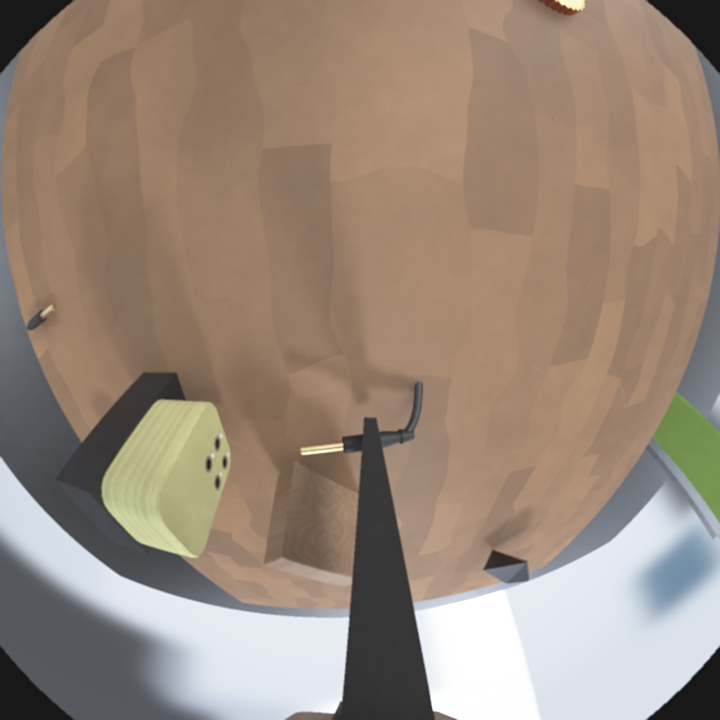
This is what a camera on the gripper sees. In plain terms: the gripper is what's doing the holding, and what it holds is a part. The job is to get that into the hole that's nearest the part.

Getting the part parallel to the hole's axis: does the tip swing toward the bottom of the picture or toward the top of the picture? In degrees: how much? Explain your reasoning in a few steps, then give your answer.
Tip at x=299, y=450
30 mm back along its center line: x=371, y=441
If it were straight, that would be at x=374, y=449
The difference has a component of 8.9 px toward the top of the picture
At about 2.41 px/mm, that's 8.9 / 2.41 = 3.7 mm
Its rear end leans asin(3.7 / 30) = 7° that way, so its tip points toward the bottom of the picture
=> up, 7°
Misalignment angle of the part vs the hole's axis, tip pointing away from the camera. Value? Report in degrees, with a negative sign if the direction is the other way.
-10
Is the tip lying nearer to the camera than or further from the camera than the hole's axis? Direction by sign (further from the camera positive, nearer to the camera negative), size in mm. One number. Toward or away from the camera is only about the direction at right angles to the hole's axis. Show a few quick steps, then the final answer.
Tip at x=299, y=450, hole at x=217, y=443
Gap along the axis ≈ 36.4 mm
Pushed straight in, it lands at x=216, y=445
Its miss has a component of 0.8 px nearer to the camera
Scale that way ≈ 0.96 px/mm
Offset = 0.8 / 0.96 = 0.8 mm
=> -0.8
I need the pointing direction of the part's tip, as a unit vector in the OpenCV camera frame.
[-0.96, 0.07, -0.26]
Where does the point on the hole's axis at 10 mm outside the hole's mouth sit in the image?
x=238, y=445
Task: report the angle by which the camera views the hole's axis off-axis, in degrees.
65°
